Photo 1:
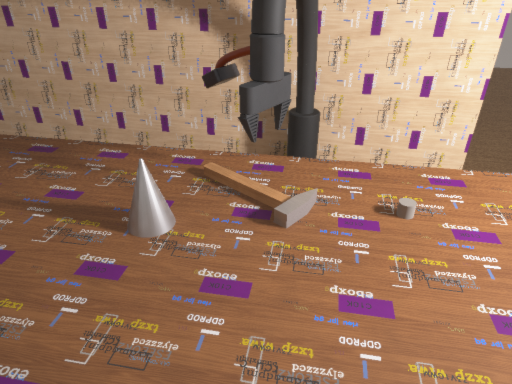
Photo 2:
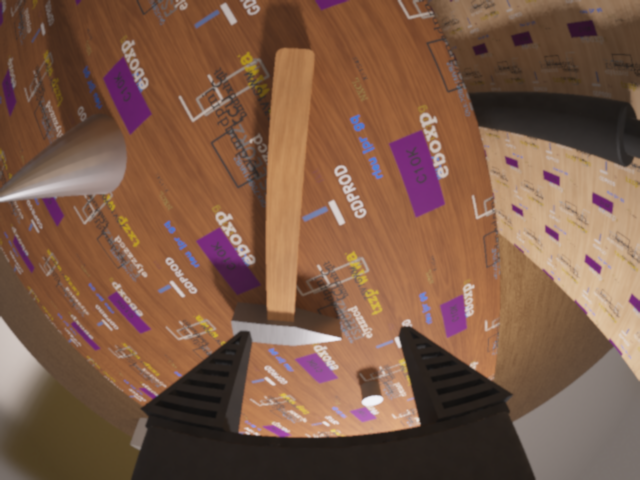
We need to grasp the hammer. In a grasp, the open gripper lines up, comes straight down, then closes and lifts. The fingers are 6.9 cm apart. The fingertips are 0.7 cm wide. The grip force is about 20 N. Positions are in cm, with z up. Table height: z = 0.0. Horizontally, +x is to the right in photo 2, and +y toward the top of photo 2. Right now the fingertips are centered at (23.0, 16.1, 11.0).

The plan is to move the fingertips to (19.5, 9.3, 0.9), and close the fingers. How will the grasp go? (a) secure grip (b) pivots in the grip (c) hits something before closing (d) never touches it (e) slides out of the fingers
a
